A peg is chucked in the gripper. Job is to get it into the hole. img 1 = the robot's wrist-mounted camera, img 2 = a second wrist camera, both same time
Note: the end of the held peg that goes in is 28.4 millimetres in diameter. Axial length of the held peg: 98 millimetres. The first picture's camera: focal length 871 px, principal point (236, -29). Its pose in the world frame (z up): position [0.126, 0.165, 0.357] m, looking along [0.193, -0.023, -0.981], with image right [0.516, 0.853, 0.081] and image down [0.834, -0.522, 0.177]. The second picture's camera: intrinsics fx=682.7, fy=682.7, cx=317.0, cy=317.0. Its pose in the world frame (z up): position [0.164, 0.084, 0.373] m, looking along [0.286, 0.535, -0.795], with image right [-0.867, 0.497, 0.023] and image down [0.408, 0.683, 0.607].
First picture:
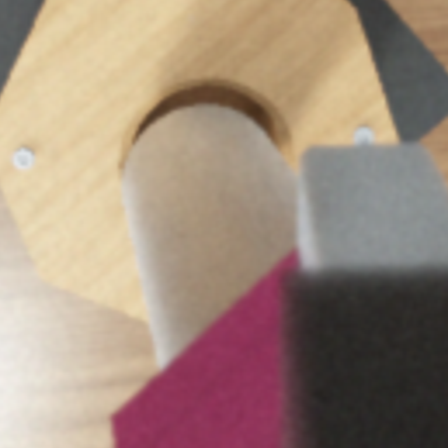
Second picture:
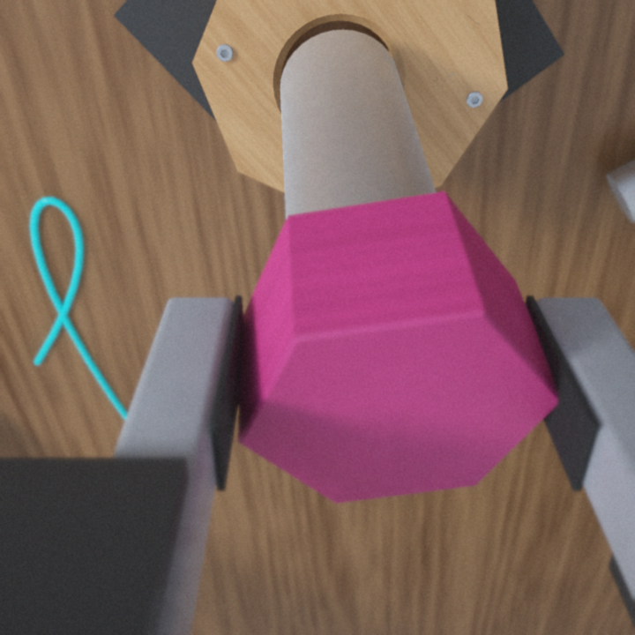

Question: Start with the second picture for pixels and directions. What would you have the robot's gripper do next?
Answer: Swing the peg's rear end 7.8° toward the camera, pivoting on its tip. Move the peg 1.5 mm away from the camera. Then guide it straight in.
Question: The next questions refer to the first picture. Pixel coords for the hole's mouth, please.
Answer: (207, 161)
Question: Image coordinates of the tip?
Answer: (201, 181)
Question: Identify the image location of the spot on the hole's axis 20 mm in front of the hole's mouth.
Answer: (213, 209)
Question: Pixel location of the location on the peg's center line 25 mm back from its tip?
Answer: (230, 242)
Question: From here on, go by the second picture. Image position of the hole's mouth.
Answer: (339, 84)
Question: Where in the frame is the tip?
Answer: (339, 89)
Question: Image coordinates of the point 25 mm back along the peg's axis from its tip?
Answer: (349, 144)
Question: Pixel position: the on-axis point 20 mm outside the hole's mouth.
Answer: (343, 113)
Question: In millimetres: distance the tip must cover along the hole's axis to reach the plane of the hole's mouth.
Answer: 8.0 mm
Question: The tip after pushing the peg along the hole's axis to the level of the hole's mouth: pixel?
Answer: (338, 78)
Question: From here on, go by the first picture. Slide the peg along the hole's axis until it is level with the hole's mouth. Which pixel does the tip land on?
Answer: (199, 163)
